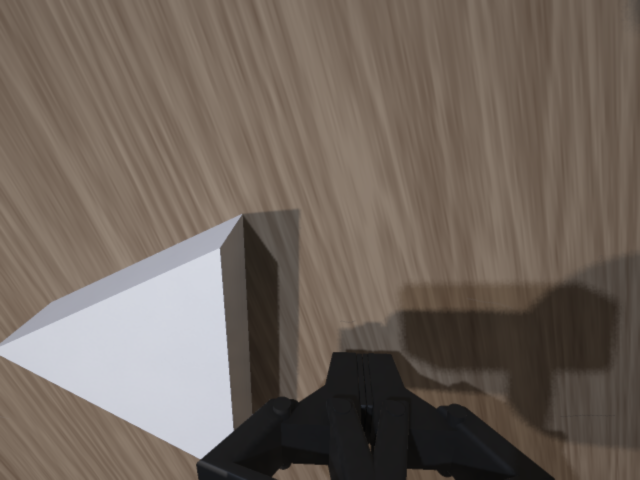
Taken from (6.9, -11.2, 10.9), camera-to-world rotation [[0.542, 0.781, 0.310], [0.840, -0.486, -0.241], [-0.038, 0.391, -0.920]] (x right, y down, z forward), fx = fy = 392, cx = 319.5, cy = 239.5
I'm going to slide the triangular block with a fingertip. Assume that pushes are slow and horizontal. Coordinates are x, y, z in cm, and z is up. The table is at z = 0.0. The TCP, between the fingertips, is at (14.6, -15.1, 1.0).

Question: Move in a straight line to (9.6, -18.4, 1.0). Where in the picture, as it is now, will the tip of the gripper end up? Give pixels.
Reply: (179, 300)

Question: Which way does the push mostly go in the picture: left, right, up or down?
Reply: left

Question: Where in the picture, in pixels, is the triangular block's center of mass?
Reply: (168, 341)

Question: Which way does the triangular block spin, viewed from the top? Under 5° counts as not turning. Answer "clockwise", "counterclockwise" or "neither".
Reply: counterclockwise
